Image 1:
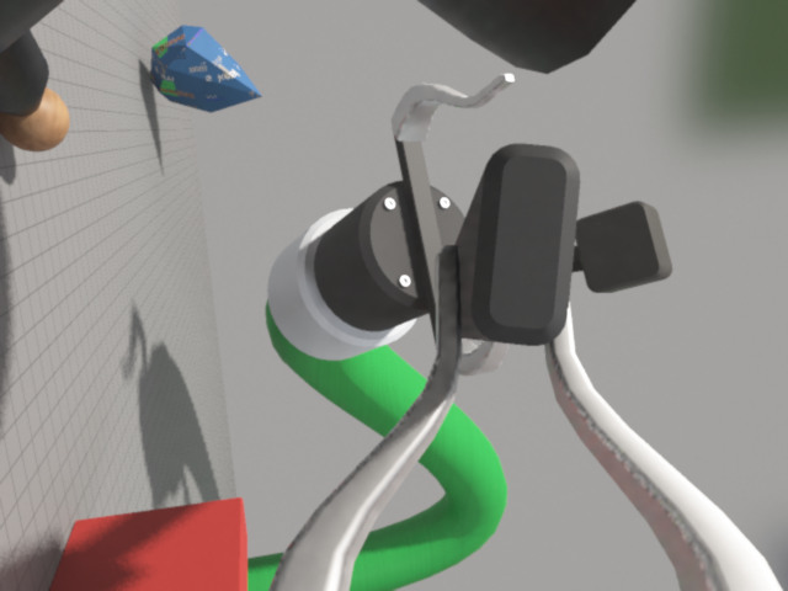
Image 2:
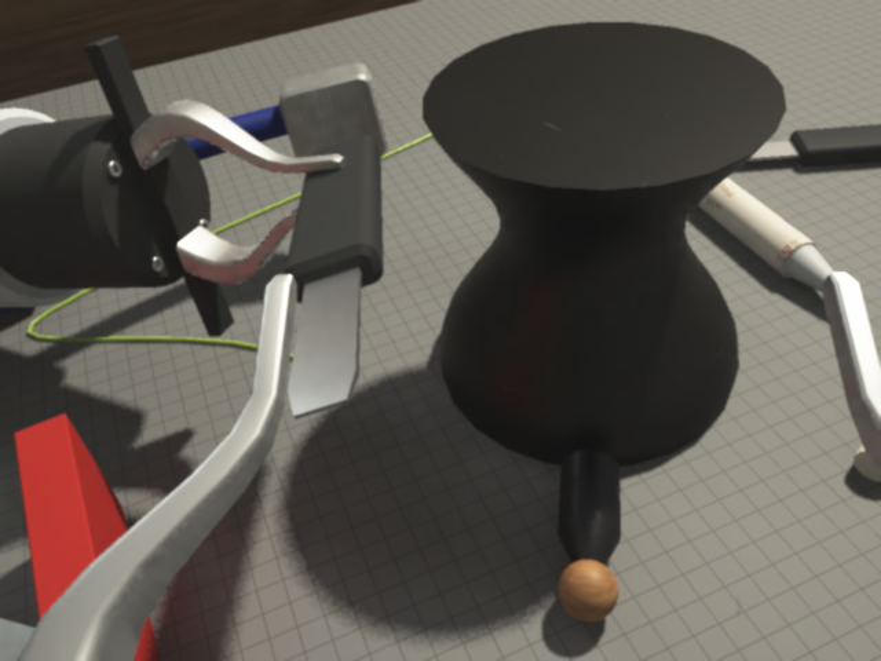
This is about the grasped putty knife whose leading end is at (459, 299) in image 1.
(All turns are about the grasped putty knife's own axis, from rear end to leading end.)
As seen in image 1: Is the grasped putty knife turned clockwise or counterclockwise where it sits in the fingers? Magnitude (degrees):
6.0 degrees clockwise
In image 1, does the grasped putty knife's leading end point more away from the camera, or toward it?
away
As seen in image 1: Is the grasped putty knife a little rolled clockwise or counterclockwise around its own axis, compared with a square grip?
clockwise
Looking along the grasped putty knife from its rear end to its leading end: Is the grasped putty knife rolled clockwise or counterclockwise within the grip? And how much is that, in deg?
6.0 degrees clockwise
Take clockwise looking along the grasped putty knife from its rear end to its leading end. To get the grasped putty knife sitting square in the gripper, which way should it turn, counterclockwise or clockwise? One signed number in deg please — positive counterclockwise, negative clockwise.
6.0
